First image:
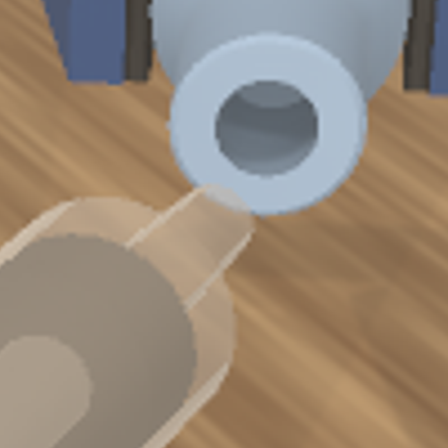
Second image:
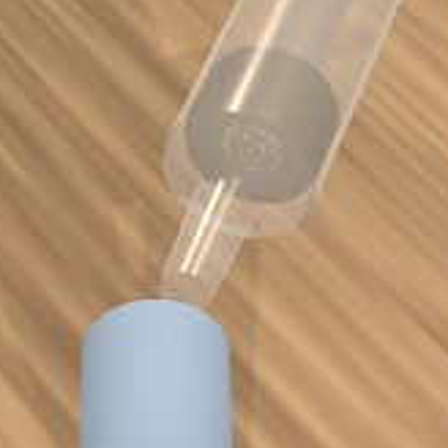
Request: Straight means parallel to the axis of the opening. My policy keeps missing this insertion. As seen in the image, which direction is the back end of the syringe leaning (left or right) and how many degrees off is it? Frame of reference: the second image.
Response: Right, 18.2 degrees
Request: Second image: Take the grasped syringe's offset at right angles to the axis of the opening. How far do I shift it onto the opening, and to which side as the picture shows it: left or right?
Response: 2.3 mm to the left
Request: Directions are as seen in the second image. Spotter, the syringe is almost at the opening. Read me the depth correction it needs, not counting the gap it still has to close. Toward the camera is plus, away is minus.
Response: +2.5 mm
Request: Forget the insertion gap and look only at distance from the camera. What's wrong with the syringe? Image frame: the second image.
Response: Too far from the camera.
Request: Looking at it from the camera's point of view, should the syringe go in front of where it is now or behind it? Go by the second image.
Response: front
